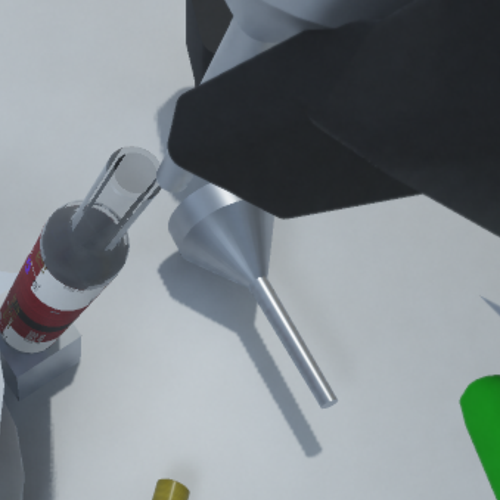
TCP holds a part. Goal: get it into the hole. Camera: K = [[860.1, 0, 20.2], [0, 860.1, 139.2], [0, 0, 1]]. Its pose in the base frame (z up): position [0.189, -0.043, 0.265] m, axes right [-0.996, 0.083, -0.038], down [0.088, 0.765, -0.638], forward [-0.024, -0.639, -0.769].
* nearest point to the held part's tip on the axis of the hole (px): [151, 150]

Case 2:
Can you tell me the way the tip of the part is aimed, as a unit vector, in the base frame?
[0.13, -0.19, -0.97]
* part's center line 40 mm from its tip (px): [254, 36]
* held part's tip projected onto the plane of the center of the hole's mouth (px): [155, 198]
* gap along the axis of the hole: 10.1 mm

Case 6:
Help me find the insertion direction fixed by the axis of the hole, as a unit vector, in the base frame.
[0.16, -0.28, -0.95]

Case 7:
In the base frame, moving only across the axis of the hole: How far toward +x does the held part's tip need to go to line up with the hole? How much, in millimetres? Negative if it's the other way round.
2.8
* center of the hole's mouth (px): [135, 172]
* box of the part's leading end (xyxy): [156, 163, 188, 192]
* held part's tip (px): [172, 177]

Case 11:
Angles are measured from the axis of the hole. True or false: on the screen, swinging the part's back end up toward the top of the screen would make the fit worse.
True

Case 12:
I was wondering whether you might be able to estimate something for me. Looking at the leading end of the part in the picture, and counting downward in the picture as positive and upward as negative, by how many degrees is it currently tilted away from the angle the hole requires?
+5°

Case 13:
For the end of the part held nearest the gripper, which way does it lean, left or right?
left

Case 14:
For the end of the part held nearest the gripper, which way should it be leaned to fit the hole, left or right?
right

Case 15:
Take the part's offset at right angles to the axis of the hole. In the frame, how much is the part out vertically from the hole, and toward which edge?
4.8 mm, toward the bottom edge

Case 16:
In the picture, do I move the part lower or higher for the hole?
Move it higher in the picture.

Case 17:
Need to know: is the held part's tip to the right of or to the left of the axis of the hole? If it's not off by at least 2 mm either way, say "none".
right

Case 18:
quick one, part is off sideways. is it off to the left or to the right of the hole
to the right
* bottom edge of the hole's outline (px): [136, 193]
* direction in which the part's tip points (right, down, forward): [-0.11, 0.49, 0.87]
